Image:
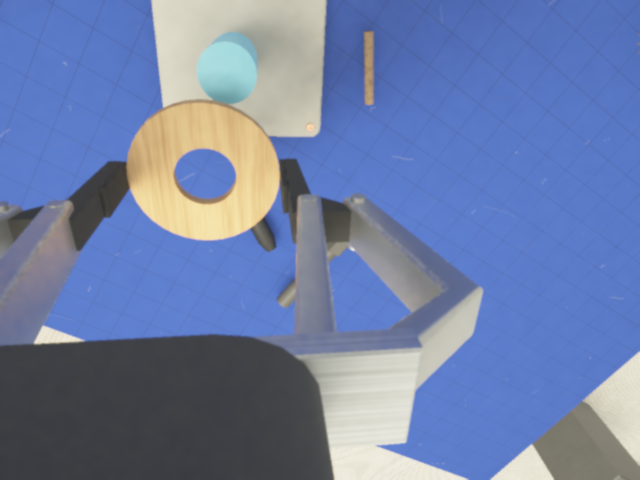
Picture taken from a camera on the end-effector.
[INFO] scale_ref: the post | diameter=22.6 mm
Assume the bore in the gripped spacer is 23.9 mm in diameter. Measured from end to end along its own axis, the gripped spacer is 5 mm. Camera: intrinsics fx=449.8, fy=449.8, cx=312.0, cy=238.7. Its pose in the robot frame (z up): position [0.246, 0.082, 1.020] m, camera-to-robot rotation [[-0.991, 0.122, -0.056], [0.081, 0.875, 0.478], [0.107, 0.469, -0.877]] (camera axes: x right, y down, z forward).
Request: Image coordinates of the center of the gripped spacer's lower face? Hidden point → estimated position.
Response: [206, 171]

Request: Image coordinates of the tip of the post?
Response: [226, 73]

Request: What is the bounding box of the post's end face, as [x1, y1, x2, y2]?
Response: [196, 41, 256, 103]

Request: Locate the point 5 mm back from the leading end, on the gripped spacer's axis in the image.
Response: [205, 177]

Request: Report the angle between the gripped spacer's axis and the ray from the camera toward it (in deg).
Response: 24.3°

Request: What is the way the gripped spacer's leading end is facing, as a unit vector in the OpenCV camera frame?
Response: [-0.15, -0.54, 0.83]

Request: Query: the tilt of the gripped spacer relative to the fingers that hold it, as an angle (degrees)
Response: 5.1°

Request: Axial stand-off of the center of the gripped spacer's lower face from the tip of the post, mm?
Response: Hard to tell from nearly end-on: probably 0 to 14 mm. A look from the side would help.

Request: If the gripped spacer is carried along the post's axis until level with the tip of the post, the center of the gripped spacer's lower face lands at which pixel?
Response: [208, 164]

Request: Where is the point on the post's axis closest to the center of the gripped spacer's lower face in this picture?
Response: [225, 77]

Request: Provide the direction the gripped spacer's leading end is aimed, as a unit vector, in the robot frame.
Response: [0.03, -0.08, -1.00]

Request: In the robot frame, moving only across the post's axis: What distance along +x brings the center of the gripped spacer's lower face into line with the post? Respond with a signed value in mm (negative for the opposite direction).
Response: -13.7

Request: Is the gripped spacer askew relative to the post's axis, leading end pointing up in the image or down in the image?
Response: Up

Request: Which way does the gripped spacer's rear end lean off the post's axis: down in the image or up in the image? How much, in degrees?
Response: Down, 4.6°

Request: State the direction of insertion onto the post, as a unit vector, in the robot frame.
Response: [0.00, 0.00, -1.00]

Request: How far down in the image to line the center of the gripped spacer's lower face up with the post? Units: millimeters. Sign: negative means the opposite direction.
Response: -35.6

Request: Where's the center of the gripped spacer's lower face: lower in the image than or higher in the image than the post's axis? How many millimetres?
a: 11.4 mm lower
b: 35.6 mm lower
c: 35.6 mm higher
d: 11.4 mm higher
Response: b

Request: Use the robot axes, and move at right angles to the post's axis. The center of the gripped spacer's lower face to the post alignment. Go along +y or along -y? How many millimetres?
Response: -y, 34.6 mm
